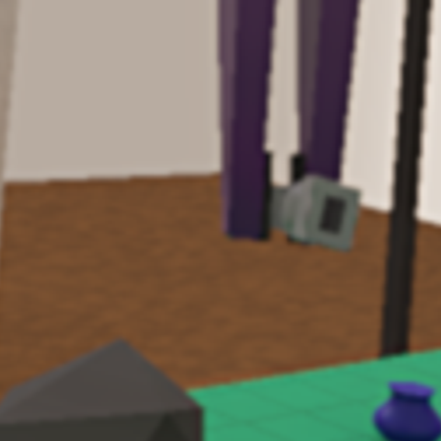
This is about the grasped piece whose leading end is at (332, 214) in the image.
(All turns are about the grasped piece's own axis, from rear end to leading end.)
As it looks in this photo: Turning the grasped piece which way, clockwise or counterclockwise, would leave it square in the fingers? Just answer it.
counterclockwise
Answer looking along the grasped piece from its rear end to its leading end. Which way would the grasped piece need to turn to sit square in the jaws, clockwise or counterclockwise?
clockwise
